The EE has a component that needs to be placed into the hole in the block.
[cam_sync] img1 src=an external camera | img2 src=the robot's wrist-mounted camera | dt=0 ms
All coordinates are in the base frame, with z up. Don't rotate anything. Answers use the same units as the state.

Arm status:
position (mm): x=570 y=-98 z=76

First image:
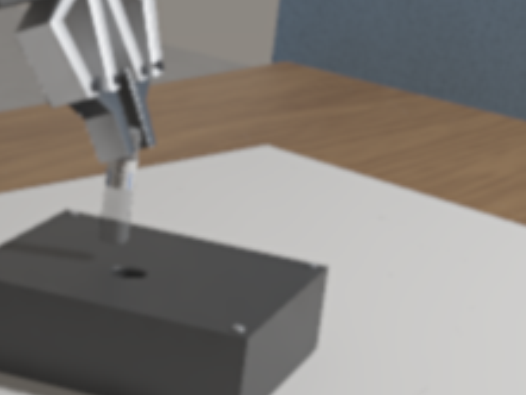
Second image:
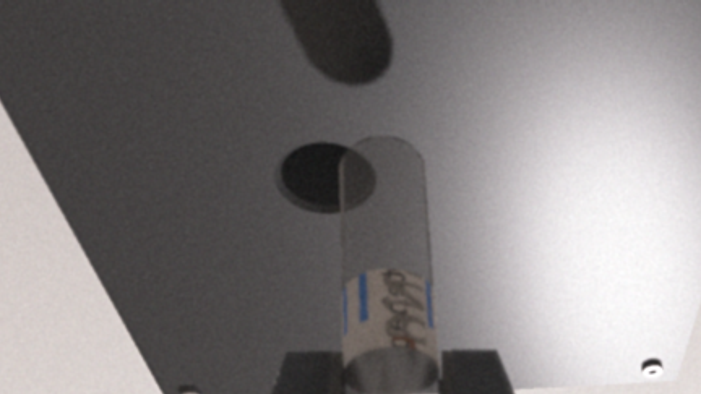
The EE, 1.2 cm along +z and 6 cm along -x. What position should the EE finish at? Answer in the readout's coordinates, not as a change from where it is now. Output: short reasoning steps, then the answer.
Now at x=570 y=-98 z=76
Move by x=-60 y=0 z=12
x: 570 - 60 = 510
y: -98 + 0 = -98
z: 76 + 12 = 88
Answer: x=510 y=-98 z=88
